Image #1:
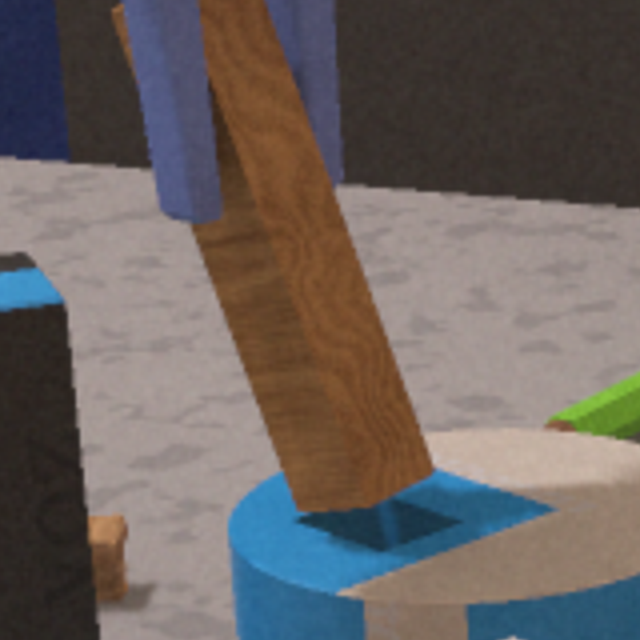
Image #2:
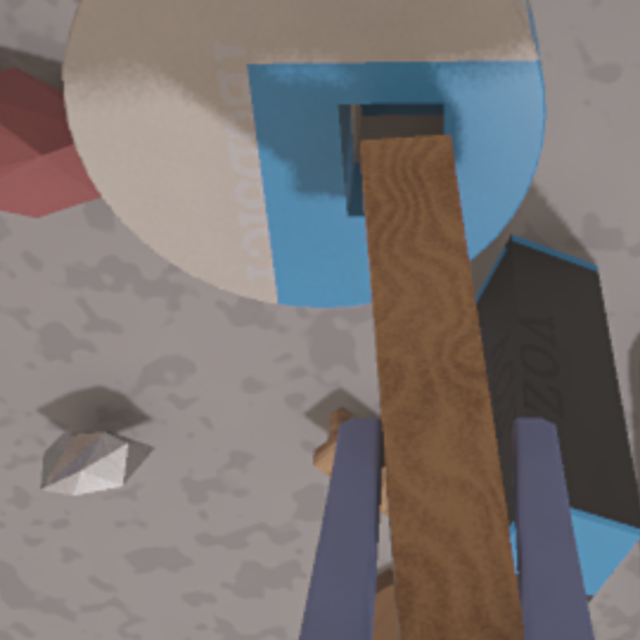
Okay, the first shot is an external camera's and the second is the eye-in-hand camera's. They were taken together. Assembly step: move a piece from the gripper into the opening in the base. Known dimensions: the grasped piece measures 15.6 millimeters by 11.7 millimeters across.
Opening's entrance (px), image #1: (377, 521)
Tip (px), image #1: (367, 495)
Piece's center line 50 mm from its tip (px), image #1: (232, 127)
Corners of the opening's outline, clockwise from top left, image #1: (290, 520), (373, 491), (464, 522), (382, 552)
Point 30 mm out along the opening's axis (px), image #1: (362, 301)
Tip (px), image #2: (405, 173)
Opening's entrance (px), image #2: (393, 161)
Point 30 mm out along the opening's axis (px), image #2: (382, 293)
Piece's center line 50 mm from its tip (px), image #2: (444, 523)
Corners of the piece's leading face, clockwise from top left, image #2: (365, 140), (445, 134), (443, 204), (369, 209)
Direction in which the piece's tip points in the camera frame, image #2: [-0.11, -0.78, 0.61]
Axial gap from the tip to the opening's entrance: 4.3 mm
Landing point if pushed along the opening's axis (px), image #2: (406, 157)
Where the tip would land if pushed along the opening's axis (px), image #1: (369, 525)
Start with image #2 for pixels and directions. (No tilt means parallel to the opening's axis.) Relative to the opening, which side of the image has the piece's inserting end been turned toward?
Left
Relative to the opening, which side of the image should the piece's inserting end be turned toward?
Right
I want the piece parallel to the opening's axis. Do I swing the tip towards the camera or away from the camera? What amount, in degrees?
Away, 17 degrees
